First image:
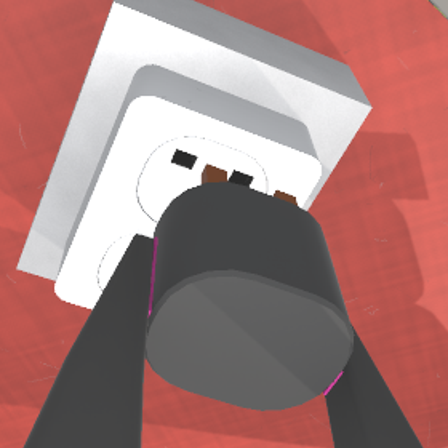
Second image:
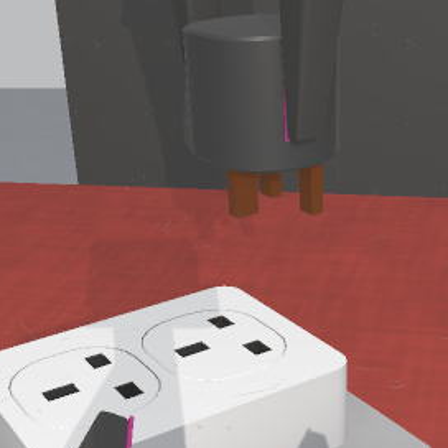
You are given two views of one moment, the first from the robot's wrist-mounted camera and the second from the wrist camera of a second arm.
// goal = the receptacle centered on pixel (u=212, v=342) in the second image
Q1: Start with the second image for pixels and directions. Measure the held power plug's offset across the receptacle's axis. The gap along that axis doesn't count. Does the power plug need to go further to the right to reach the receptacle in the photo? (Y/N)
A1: N
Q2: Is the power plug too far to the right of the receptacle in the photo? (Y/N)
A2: Y
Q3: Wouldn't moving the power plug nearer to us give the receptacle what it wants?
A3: Yes
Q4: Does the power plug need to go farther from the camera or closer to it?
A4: Closer to the camera, by 10.2 mm.
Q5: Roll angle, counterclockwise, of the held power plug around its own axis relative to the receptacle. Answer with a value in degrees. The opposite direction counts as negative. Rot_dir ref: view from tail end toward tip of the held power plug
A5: 0.0
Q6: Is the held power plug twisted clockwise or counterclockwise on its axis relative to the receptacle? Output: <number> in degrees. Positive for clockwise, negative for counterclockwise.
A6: 0.0
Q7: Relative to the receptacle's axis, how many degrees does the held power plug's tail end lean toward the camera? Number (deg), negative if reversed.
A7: -1.6
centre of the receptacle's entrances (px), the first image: (202, 190)
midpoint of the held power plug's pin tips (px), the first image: (234, 210)
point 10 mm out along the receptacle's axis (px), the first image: (202, 206)
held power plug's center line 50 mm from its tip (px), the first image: (246, 332)
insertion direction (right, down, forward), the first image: [-0.01, -0.52, 0.86]
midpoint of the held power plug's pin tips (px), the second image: (264, 209)
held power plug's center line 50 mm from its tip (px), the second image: (259, 42)
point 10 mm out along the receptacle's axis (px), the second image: (210, 314)
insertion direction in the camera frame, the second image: [0.07, 0.90, 0.44]
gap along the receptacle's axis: 39.7 mm
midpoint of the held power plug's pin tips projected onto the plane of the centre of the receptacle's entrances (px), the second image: (269, 325)
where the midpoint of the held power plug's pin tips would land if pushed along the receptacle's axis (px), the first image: (227, 144)
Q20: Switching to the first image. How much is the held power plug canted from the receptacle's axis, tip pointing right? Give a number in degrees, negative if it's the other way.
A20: 0.6
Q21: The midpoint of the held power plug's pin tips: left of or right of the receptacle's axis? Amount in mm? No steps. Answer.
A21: right, 10.1 mm
